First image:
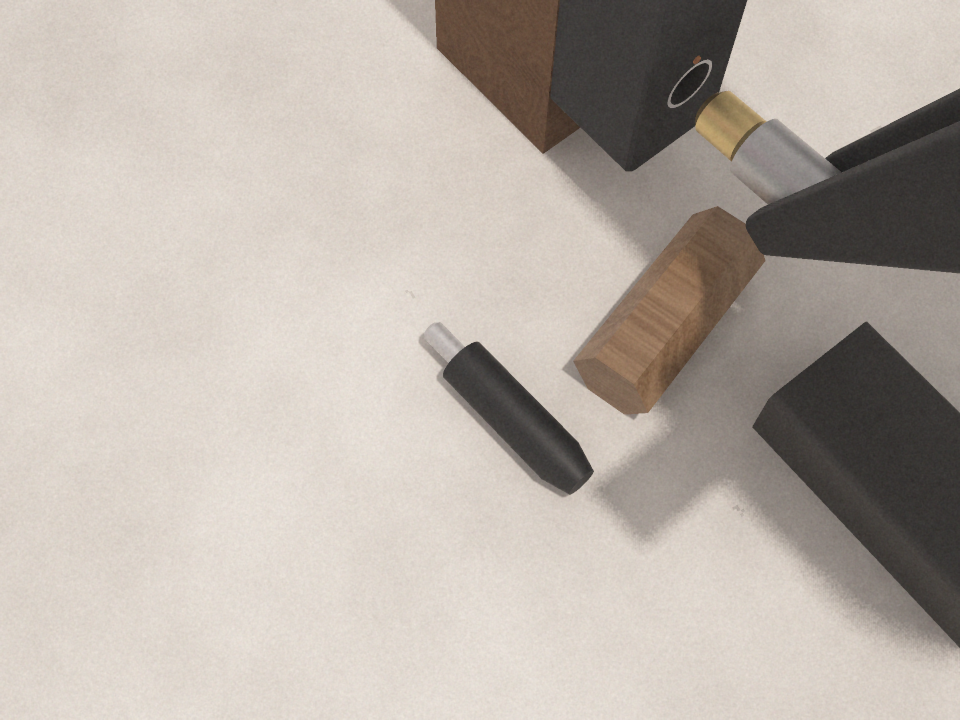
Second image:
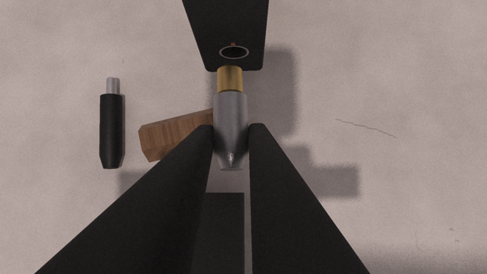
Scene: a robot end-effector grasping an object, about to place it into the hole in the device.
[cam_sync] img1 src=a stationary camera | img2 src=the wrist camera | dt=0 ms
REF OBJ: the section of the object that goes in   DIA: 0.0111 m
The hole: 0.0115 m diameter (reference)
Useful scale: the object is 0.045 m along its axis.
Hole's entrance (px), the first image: (689, 84)
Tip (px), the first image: (708, 107)
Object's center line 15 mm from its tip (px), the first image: (758, 149)
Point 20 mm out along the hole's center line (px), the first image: (753, 142)
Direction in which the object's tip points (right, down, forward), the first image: [-0.64, -0.68, 0.36]
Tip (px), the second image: (229, 67)
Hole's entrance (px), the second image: (234, 52)
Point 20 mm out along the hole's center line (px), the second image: (234, 95)
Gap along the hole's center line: 7.7 mm
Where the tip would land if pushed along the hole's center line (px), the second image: (229, 51)
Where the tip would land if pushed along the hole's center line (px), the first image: (684, 84)
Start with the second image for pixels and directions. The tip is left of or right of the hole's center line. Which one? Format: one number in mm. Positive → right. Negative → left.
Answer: -2.1
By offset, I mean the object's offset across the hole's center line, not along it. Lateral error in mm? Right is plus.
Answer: -2.1 mm
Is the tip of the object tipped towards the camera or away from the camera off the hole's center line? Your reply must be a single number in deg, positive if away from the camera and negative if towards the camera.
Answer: 3
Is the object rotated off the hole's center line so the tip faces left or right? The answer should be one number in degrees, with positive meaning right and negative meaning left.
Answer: 0
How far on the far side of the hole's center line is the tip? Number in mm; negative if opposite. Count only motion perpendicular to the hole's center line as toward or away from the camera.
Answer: -1.3
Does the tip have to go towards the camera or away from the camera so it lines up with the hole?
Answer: Away
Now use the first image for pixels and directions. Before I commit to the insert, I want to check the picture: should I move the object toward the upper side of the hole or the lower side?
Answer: Move it toward the upper side in the picture.
